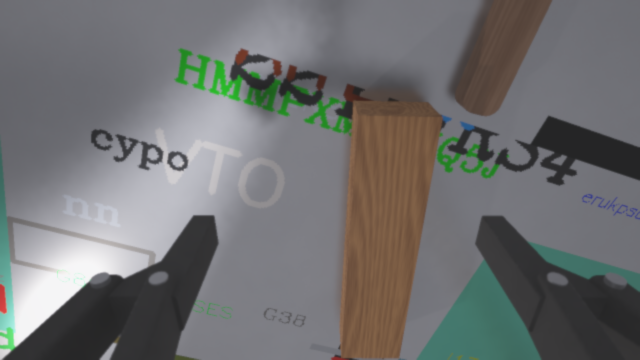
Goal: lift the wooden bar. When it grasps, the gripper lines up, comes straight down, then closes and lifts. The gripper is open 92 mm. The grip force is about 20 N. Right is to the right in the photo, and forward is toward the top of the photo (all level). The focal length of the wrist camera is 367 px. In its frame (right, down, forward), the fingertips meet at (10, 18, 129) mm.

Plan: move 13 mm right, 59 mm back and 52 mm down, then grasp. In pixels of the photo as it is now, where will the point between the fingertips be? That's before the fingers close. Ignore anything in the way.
(360, 264)

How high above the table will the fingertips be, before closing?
19 mm

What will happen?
It's held firmly, and lifts cleanly.

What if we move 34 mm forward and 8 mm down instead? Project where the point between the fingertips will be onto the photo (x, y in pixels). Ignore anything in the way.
(349, 131)

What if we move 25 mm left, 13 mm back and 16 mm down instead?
(283, 233)
